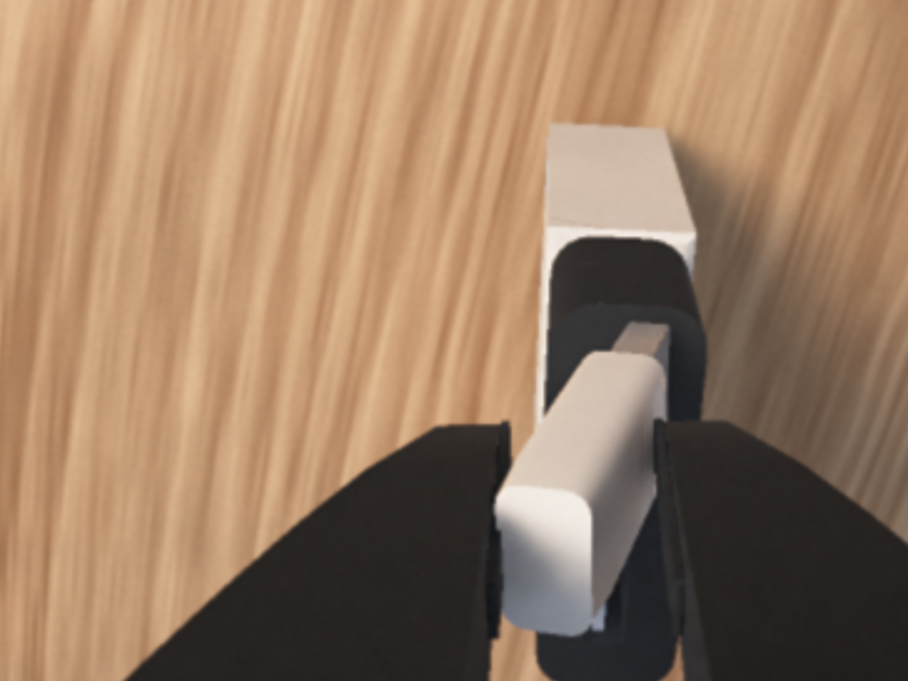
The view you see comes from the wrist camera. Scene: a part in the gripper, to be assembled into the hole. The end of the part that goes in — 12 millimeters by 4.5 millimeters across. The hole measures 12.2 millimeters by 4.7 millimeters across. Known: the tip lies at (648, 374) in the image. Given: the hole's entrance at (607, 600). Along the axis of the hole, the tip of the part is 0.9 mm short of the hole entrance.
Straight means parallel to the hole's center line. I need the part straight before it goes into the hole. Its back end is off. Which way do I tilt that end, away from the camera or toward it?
Away from the camera.

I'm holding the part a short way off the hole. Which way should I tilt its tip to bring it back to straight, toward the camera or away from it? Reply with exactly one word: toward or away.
toward

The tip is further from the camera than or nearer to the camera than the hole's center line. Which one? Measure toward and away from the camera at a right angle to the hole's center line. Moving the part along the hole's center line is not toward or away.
Nearer

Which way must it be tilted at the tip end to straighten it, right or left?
left

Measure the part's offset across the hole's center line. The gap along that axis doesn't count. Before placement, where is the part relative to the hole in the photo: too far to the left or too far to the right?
It's too far to the right.

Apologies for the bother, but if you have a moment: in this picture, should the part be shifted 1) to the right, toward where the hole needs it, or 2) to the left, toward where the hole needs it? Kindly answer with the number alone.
2

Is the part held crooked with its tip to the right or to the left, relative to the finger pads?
Right

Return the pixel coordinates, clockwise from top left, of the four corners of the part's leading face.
(628, 321), (669, 324), (668, 427), (628, 423)

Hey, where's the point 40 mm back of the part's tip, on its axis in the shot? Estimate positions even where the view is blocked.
(548, 554)

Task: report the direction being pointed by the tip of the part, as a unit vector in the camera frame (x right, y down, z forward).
[0.23, -0.36, 0.90]

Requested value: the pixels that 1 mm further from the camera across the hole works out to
7.0

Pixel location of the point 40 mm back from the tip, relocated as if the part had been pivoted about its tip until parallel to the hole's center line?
(679, 574)

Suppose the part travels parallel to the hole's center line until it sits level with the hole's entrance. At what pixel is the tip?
(648, 371)

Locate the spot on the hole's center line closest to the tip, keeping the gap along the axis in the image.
(608, 605)
